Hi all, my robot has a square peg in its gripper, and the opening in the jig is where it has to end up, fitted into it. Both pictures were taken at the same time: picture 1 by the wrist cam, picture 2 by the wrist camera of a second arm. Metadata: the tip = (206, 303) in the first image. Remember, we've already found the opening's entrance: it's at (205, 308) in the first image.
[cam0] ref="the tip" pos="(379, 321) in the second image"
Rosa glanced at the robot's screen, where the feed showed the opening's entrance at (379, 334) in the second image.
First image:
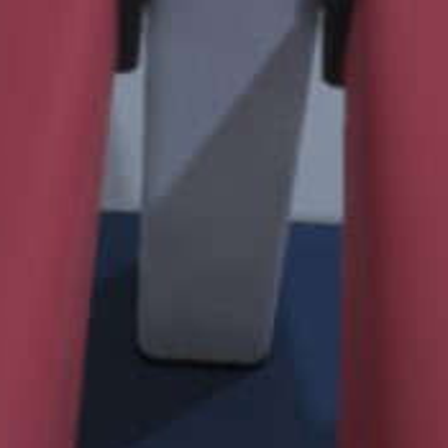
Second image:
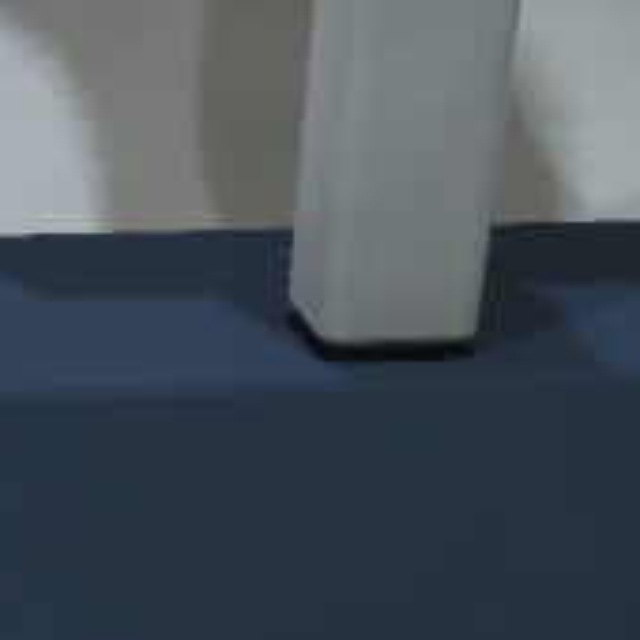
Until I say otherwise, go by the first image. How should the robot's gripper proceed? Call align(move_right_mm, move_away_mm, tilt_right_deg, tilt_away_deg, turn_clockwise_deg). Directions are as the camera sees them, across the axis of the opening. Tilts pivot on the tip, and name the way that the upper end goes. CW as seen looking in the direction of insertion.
align(-0.1, 0.1, 0, -1, 0)
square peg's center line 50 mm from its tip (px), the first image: (226, 72)
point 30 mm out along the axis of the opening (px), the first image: (215, 184)
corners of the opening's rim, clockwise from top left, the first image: (144, 245), (273, 253), (269, 373), (132, 366)
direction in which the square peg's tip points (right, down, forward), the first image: [-0.08, 0.65, 0.75]
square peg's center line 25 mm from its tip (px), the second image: (408, 65)
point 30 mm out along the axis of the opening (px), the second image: (414, 25)
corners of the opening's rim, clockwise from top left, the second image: (279, 311), (435, 307), (484, 359), (319, 364)
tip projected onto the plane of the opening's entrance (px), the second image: (377, 334)
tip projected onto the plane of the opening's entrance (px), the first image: (206, 308)
